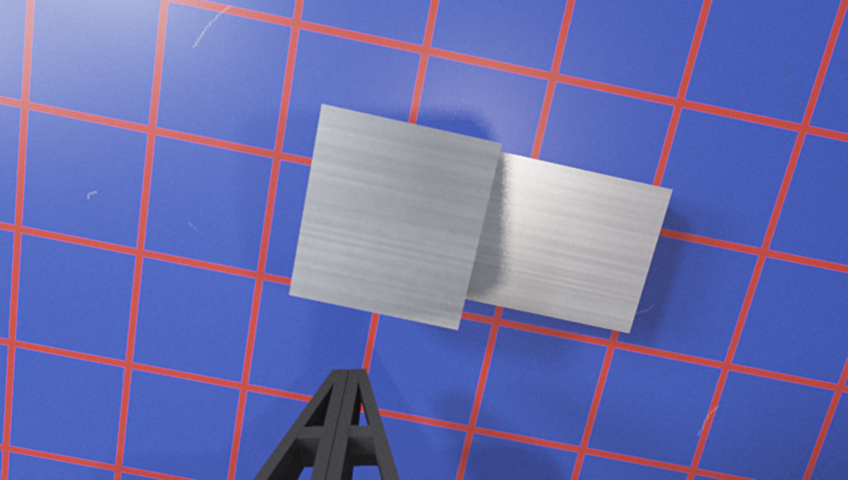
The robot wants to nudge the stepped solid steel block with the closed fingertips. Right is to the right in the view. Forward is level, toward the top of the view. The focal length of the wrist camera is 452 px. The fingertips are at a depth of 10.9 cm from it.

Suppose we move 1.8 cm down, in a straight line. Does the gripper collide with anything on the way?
No

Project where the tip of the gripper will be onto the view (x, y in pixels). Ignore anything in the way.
(361, 349)
